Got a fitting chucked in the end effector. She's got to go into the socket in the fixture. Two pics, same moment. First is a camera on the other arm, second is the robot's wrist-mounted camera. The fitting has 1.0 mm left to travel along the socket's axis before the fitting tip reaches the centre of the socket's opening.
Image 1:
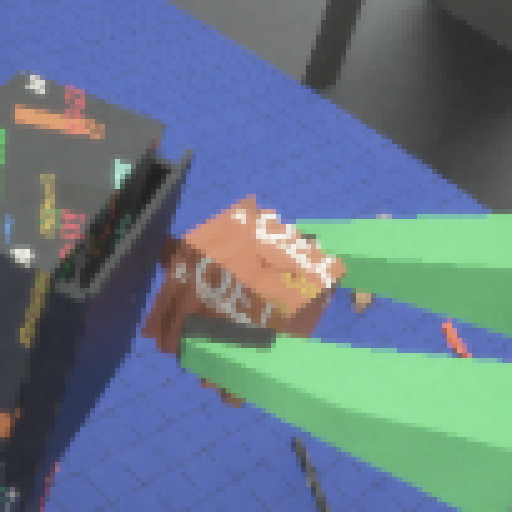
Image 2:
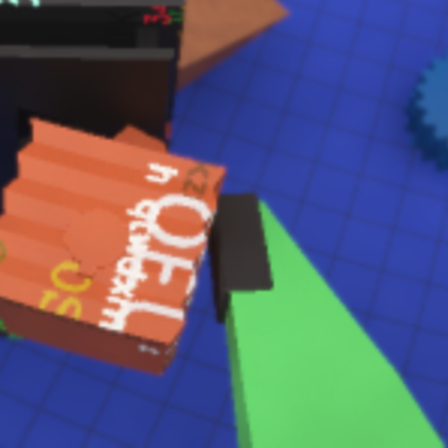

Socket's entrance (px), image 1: x=141, y=273
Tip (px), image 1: x=167, y=243
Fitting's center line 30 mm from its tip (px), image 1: x=278, y=327
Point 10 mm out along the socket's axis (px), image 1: x=186, y=292
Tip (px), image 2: x=140, y=137
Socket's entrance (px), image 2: x=41, y=128
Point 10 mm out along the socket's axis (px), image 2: x=37, y=183
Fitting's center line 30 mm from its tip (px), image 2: x=83, y=311
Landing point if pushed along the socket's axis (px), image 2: x=140, y=132
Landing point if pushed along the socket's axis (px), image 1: x=163, y=241
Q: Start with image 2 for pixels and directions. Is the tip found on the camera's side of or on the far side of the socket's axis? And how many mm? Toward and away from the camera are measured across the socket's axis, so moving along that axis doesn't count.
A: Far side, 0.6 mm
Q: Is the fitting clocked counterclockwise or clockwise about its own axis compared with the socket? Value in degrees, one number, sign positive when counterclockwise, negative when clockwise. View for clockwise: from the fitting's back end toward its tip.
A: 0
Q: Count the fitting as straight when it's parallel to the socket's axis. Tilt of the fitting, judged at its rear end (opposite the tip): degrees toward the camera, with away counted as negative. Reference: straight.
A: -5°
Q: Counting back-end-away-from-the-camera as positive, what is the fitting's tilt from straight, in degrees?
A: 5 degrees
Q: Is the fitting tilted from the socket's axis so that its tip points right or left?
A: Right
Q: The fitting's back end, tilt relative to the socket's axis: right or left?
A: Left
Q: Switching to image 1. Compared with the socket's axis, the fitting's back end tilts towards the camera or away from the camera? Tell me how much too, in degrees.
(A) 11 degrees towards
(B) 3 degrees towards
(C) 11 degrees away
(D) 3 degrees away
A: A
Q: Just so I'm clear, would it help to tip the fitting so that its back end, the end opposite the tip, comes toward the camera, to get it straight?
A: No
